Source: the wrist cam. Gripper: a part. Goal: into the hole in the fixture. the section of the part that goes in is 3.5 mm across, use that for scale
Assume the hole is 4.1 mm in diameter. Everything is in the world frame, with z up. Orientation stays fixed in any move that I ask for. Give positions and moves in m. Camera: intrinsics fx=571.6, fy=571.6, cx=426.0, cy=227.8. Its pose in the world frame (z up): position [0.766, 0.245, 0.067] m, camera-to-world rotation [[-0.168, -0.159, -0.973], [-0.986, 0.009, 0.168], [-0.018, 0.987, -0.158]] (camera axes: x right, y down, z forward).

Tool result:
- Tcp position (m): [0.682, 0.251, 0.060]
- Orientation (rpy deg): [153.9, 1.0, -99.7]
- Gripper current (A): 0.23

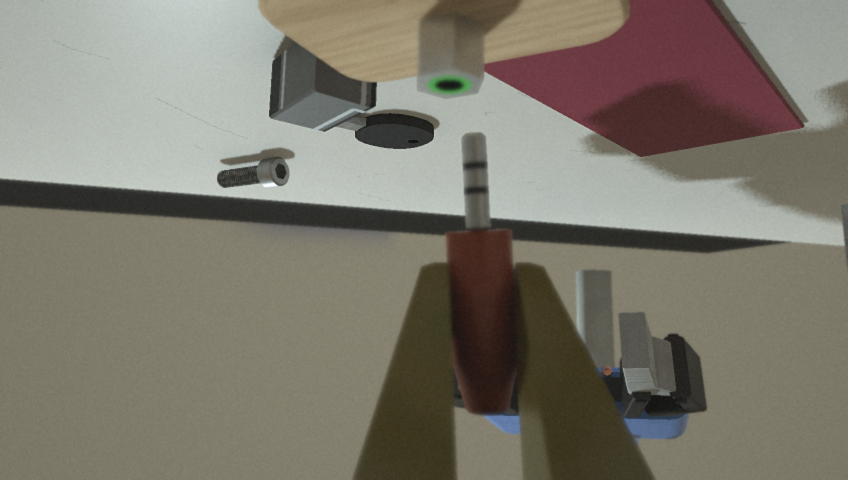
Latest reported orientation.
[153.9, 1.0, -99.7]
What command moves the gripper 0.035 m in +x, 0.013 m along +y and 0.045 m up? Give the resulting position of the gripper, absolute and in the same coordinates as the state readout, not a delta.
[0.717, 0.264, 0.105]
